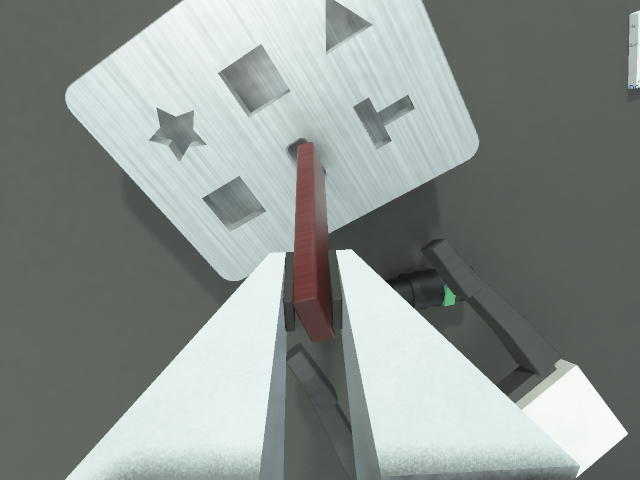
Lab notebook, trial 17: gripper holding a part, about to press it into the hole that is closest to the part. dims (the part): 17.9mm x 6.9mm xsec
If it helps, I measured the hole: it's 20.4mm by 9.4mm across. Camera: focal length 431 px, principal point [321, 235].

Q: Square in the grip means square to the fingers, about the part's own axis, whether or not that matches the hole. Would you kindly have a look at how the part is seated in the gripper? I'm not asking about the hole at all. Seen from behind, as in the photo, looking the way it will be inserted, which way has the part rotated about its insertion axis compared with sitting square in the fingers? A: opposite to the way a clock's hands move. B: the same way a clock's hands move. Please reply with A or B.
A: A
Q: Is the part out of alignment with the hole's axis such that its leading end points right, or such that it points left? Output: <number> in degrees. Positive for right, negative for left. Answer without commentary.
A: 0.7
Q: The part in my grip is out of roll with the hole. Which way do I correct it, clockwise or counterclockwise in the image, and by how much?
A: Counterclockwise, by 13.3°.
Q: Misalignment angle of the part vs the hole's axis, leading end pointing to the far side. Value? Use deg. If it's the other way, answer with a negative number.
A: -7.2
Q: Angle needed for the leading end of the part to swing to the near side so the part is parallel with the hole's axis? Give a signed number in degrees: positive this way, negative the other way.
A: -7.2
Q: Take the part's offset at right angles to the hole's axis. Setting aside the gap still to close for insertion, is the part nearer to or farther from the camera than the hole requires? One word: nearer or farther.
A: nearer
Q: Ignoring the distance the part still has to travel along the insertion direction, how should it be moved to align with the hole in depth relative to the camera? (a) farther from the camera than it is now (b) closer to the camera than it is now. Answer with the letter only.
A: a
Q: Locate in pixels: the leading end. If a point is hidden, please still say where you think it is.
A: [311, 161]
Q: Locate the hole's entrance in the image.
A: [307, 162]
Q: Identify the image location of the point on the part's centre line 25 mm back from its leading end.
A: [311, 193]
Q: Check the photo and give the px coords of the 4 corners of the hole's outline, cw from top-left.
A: [285, 148], [304, 137], [328, 175], [310, 185]
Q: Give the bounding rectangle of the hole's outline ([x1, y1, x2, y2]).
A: [285, 137, 328, 185]
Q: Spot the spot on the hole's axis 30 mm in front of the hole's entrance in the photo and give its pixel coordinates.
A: [308, 192]
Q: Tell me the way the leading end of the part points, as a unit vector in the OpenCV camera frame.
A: [-0.03, -0.62, 0.78]
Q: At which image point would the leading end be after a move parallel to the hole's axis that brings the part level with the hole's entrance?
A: [311, 155]
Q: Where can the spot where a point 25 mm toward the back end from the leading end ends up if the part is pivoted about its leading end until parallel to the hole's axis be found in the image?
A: [312, 186]
